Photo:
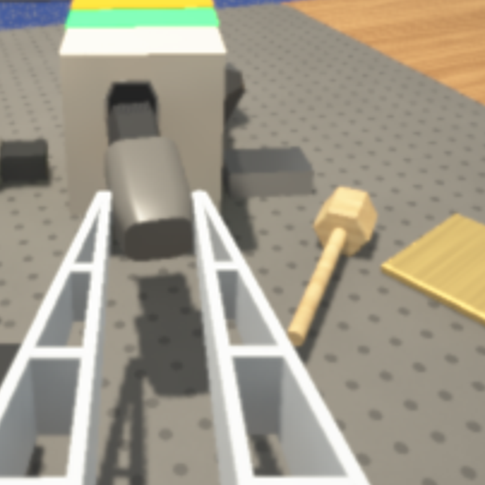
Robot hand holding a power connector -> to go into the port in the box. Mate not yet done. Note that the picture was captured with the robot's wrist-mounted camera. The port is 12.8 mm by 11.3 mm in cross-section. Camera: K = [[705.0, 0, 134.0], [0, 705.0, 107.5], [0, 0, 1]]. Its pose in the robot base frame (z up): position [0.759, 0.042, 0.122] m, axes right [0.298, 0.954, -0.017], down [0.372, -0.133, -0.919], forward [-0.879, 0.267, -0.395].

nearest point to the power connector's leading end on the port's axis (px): [131, 120]
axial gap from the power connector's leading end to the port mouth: 11 mm

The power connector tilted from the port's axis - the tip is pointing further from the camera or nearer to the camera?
nearer

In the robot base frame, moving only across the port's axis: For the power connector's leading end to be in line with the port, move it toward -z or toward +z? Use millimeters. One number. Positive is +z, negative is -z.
0
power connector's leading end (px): [131, 120]
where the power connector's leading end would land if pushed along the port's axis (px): [131, 103]

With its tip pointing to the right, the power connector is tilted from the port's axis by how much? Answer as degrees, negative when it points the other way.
-9

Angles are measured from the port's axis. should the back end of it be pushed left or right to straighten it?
left
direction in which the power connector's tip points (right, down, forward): [-0.15, -0.59, 0.79]

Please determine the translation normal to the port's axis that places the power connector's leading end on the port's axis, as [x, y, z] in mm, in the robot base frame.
[0.0, 0.0, -0.1]
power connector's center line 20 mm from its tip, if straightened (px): [129, 157]

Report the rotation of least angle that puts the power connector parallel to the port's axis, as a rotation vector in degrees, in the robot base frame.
[-4, -13, -9]
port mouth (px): [131, 103]

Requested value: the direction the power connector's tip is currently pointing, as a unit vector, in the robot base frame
[-0.96, 0.15, 0.24]

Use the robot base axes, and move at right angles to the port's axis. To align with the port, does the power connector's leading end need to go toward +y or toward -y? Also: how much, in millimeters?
0 mm
